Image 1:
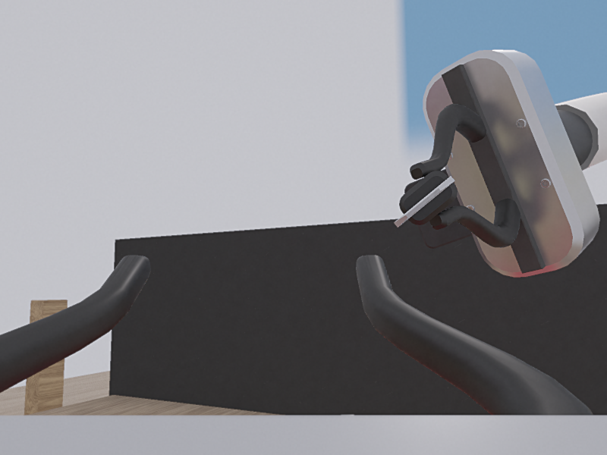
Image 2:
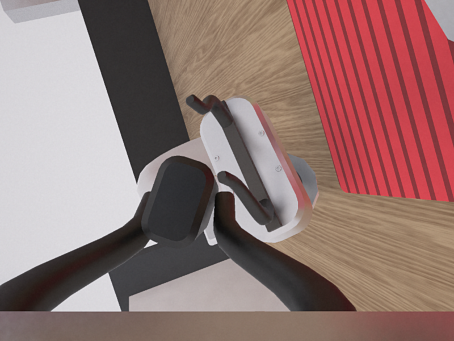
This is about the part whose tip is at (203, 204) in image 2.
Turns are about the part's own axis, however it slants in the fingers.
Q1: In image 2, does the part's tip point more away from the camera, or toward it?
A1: away
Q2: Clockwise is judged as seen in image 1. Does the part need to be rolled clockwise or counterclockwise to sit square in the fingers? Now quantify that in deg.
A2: clockwise, 18 degrees
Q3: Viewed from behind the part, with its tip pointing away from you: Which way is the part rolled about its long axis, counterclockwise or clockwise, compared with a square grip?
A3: clockwise
